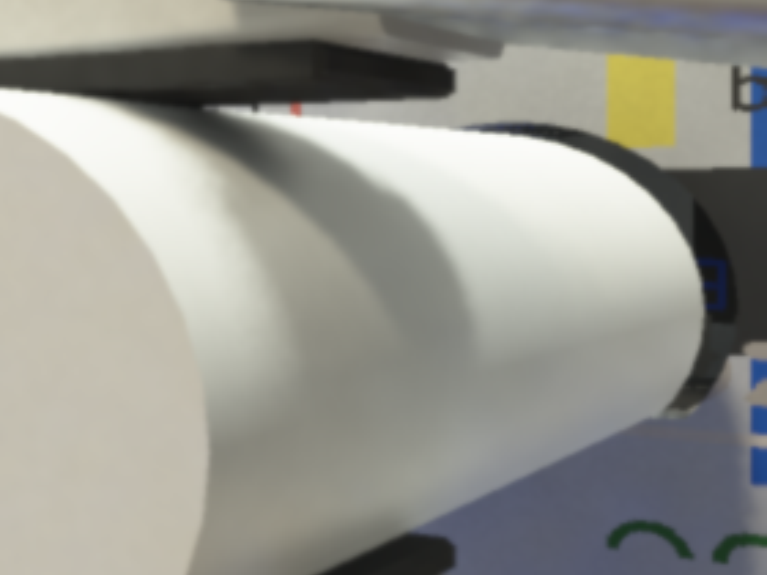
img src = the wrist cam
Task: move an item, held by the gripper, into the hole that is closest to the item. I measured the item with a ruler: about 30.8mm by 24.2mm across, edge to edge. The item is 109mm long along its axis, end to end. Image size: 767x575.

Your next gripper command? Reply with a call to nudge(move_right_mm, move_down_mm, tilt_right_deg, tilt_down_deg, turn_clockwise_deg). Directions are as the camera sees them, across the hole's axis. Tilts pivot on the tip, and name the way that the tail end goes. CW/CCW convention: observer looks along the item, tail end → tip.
nudge(-1.3, 0.1, 0, 0, 0)
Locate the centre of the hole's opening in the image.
(507, 296)
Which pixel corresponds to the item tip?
(487, 302)
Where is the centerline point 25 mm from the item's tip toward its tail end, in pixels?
(404, 316)
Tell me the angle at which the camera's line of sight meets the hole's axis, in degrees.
13
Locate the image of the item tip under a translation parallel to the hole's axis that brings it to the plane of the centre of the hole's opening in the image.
(523, 296)
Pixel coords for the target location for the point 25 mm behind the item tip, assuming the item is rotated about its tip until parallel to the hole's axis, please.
(404, 316)
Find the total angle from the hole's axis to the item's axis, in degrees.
0
